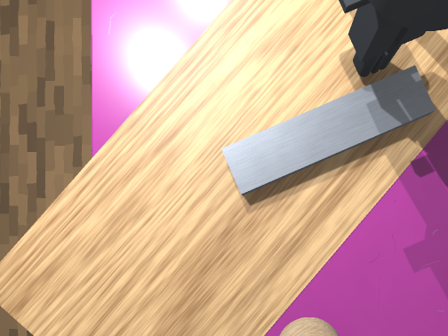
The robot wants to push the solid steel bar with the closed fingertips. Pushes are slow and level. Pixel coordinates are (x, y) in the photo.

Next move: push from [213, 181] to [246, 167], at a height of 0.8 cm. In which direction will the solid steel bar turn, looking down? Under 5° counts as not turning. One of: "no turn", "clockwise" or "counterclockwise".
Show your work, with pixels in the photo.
In the photo, it goes mostly right.
The center of mass is at [327, 131].
The push's line passes through the center of mass.
Pushing right, through the center of mass, slides it with almost no turn.
Answer: no turn
